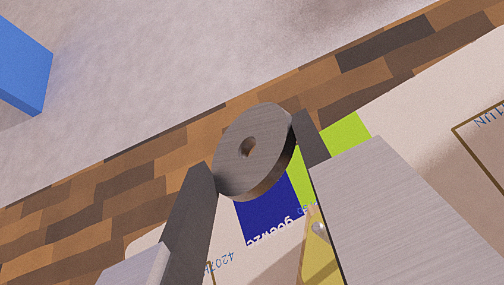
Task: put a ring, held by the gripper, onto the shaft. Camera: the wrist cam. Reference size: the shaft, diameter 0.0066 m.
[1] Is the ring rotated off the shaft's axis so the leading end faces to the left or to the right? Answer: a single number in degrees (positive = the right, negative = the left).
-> 15.1

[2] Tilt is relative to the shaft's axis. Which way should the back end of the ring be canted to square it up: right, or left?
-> It should be canted right.
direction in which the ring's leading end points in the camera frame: [0.68, 0.46, 0.57]
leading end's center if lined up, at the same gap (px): x=233, y=157
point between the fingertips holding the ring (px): x=253, y=151

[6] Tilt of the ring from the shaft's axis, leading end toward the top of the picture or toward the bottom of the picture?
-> down

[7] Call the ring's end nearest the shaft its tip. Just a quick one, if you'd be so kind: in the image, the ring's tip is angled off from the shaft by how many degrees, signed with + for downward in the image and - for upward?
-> +6.0°
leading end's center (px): x=256, y=153
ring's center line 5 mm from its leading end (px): x=247, y=147
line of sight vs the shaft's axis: 26.9°
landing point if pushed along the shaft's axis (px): x=334, y=225
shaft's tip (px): x=316, y=226
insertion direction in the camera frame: [0.47, 0.45, 0.76]
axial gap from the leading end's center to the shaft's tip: 0.0885 m
